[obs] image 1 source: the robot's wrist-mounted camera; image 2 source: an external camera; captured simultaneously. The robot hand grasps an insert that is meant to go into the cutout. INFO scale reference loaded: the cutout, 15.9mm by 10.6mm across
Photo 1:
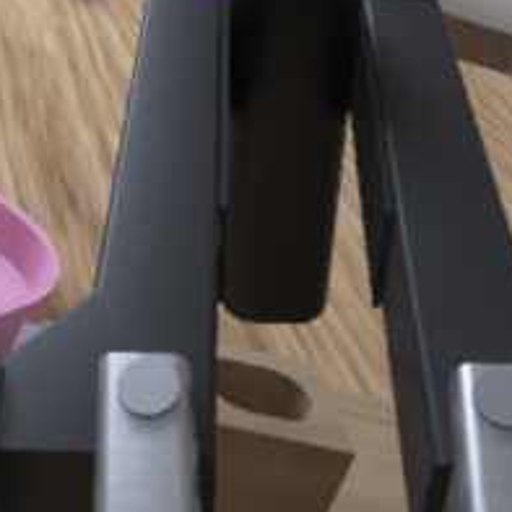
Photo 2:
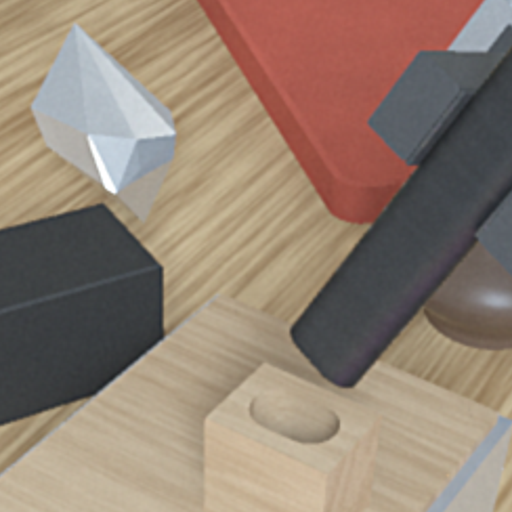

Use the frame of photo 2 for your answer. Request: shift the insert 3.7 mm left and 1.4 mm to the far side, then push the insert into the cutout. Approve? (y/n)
No. Tilt the insert's top 29.8° left and 5.0° to the near side, pivoting on its lower end. Roll it 8.7° counterclockwise, as seen from its top. Then make that move, and slide it straight in.
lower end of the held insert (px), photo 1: (273, 297)
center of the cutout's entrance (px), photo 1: (258, 389)
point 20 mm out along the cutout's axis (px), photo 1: (317, 260)
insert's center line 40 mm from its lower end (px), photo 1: (290, 60)
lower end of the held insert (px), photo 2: (322, 357)
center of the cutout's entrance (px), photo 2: (294, 416)
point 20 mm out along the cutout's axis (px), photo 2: (302, 317)
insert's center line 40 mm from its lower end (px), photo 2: (482, 162)
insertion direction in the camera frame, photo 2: [-0.08, 0.71, 0.70]
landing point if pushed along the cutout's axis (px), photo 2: (316, 423)
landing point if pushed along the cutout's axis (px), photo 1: (233, 385)
